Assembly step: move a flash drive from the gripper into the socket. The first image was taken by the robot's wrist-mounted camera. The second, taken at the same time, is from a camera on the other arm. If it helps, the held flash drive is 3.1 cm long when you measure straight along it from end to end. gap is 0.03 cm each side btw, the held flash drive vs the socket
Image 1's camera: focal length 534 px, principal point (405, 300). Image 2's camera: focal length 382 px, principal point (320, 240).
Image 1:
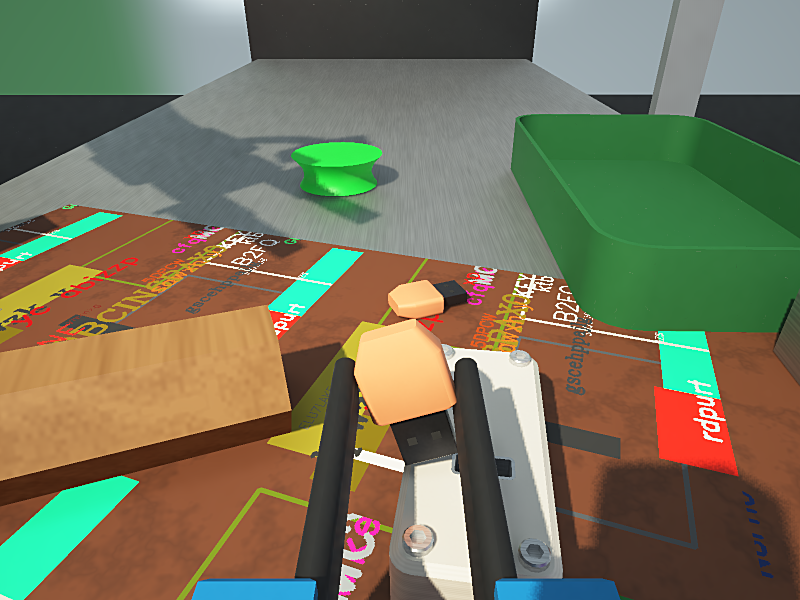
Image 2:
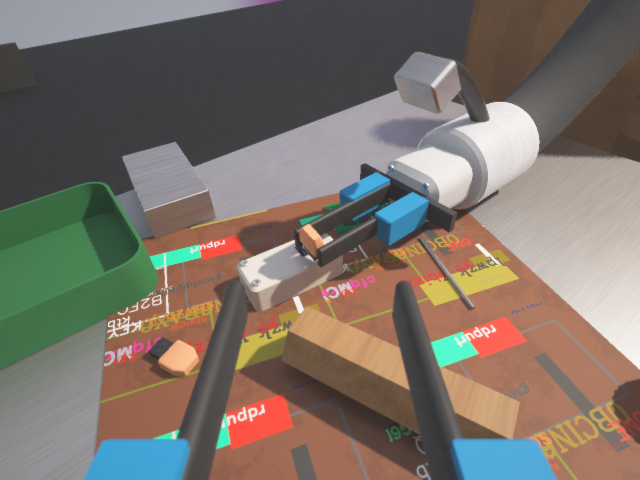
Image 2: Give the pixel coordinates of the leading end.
(311, 253)

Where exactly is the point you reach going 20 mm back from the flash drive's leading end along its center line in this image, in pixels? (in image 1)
(404, 375)

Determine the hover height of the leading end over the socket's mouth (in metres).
0.0046 m

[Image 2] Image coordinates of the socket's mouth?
(301, 250)

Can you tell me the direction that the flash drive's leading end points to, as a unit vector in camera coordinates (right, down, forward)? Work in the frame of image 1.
[0.30, 0.90, 0.32]

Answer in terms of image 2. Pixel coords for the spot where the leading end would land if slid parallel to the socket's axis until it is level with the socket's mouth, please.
(312, 258)

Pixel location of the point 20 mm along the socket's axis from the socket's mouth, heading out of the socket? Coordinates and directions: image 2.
(299, 229)

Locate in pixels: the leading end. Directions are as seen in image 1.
(431, 453)

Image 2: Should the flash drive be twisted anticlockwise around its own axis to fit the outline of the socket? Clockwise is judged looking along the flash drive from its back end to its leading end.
No

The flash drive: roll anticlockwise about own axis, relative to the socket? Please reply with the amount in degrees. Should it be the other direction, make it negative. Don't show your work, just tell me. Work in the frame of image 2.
8

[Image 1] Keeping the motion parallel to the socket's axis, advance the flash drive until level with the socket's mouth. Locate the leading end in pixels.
(431, 468)

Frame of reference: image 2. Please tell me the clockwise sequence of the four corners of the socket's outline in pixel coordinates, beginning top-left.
(294, 247), (300, 244), (308, 254), (302, 257)

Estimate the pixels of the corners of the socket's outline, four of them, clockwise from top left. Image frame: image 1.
(455, 454), (511, 460), (512, 477), (454, 471)

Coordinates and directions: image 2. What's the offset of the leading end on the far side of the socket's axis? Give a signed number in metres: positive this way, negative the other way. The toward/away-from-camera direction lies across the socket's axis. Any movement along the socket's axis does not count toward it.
-0.0092

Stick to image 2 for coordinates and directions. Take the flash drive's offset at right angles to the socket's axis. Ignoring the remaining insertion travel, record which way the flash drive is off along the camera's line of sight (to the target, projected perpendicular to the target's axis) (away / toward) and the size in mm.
Toward, 9.2 mm

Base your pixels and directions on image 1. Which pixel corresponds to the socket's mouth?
(483, 465)

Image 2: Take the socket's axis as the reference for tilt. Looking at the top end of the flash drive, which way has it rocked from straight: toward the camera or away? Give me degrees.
Toward the camera, 20°

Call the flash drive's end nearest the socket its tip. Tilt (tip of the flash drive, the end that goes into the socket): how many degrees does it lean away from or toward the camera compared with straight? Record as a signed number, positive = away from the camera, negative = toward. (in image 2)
20°

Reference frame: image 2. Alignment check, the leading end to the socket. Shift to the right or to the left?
Left

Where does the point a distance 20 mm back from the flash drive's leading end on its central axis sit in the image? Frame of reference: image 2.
(311, 240)

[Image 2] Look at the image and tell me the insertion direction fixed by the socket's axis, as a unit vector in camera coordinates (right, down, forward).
[0.04, 0.75, 0.65]

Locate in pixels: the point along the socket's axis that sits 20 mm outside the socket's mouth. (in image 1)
(490, 396)
